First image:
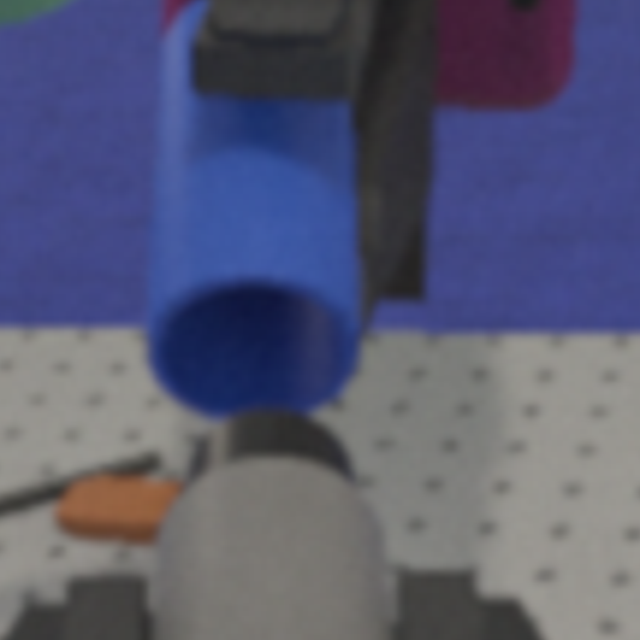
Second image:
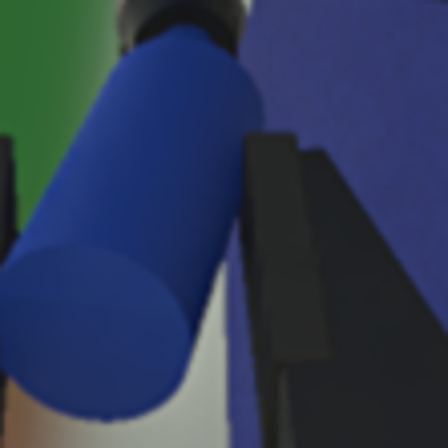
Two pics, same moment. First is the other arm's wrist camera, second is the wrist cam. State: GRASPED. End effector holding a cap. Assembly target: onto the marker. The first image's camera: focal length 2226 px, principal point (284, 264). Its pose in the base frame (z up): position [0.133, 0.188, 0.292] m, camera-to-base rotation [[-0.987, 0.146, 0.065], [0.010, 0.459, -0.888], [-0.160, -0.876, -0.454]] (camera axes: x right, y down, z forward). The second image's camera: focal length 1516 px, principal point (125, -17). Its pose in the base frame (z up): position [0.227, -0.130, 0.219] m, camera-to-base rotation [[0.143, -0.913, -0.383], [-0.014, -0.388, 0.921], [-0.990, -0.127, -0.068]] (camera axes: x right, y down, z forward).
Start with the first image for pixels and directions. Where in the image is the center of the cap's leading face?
(253, 353)

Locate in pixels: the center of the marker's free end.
(270, 435)

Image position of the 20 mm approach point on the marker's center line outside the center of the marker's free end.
(269, 317)

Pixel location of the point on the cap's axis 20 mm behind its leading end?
(253, 205)

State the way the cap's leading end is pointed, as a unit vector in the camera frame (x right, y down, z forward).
[0.01, 0.66, -0.75]

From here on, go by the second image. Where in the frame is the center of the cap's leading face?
(183, 111)

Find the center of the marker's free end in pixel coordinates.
(186, 75)

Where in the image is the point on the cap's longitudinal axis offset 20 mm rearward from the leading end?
(144, 202)

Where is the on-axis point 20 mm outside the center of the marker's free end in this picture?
(195, 157)

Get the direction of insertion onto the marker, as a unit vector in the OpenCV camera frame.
[-0.01, -0.39, 0.92]

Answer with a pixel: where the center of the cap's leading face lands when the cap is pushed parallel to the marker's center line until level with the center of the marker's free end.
(179, 65)

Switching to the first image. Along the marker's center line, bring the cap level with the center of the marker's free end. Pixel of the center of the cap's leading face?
(252, 425)

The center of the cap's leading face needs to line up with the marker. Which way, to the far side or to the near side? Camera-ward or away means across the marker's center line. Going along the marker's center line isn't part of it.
far side

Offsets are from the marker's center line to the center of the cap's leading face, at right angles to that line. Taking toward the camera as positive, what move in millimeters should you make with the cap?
-0.9 mm

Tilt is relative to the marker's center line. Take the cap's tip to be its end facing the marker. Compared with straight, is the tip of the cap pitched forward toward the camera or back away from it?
The tip is pitched back away from the camera.

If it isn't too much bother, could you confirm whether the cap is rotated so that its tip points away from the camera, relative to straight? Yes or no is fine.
Yes

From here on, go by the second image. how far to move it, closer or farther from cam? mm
farther, 1.5 mm
